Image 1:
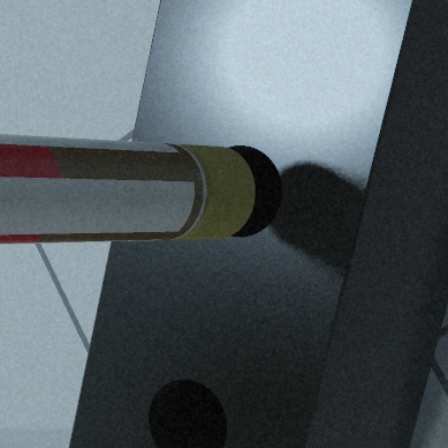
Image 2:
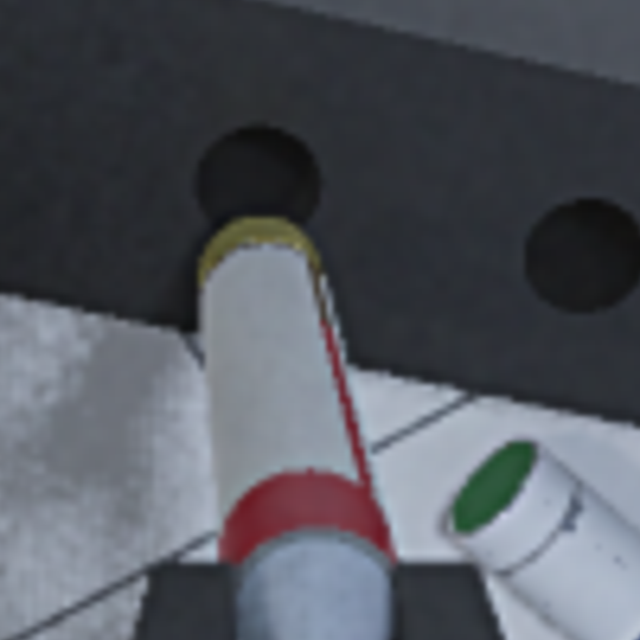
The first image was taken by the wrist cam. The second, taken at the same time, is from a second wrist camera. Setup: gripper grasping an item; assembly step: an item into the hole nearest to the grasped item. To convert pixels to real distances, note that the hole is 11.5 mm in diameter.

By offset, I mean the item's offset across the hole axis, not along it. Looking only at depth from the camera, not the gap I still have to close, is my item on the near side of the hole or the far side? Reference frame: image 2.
It's on the far side.
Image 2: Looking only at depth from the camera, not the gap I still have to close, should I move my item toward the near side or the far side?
Toward the near side.
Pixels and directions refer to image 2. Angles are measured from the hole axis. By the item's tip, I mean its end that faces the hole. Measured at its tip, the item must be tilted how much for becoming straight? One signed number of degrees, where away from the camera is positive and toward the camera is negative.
-10°
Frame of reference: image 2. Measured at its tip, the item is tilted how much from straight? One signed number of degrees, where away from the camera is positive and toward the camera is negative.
+10°
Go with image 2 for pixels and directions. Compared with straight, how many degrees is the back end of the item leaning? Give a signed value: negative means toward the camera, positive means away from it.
-10°
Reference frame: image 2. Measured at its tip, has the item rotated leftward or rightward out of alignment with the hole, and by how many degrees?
Leftward, 2°
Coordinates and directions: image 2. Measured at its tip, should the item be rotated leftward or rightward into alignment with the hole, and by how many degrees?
Rightward, 2°
